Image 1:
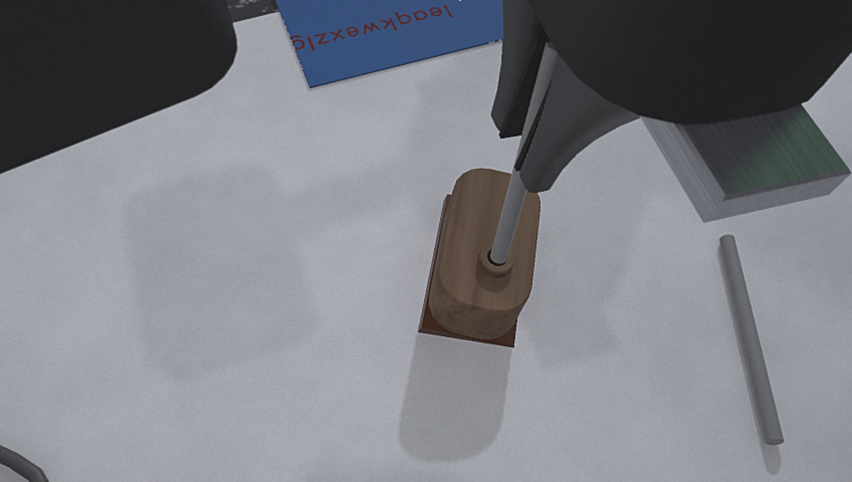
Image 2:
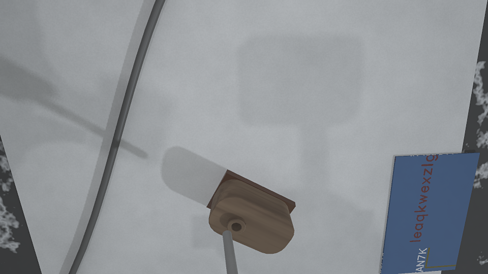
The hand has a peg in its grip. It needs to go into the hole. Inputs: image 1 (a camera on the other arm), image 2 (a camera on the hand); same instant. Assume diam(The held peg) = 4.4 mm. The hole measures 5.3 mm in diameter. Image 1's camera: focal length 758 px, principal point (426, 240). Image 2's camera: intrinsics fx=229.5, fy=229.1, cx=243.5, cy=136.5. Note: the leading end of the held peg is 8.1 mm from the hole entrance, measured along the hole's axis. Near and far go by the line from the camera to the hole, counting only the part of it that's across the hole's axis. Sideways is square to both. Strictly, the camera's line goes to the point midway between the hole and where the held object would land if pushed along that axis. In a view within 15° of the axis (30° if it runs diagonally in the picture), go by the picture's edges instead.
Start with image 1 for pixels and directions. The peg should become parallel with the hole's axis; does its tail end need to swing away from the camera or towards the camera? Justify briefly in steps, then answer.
If it were straight, the peg would be seen about 33° from end-on
It's seen about 42° from end-on
Its tail end leans 42 - 33 = 9° away from the camera, so its tip points towards the camera
So: Towards

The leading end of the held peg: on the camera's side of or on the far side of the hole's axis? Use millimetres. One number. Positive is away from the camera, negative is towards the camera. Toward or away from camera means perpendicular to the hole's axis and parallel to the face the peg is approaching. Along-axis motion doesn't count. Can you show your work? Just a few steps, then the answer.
Image 1: tip at (498, 257), hole at (497, 257)
Image 2: tip at (226, 233), hole at (236, 227)
Let g be the gap along the axis, d the offset away from image 1's camera, and s the offset to the right in image 1
s ≈ 0.3 mm
In image 1 it looks 0.0 mm out along the axis: 0.55 g + 0.83 d = 0.0
In image 2 it looks -4.3 mm across the axis (right is positive): 0.78 d - 0.63 s = -4.3
Solving: g = 8.0 mm, d = -5.3 mm
So: -5.3

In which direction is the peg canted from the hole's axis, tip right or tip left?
Right
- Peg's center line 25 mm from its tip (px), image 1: (517, 188)
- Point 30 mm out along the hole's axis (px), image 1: (525, 192)
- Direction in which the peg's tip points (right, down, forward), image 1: [-0.11, 0.66, 0.74]
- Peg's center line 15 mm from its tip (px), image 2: (230, 259)
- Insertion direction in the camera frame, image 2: [0.00, -0.33, 0.94]
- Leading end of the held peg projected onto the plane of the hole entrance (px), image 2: (227, 222)
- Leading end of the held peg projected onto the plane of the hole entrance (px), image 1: (491, 272)

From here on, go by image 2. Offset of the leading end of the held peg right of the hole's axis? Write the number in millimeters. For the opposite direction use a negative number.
-4.4
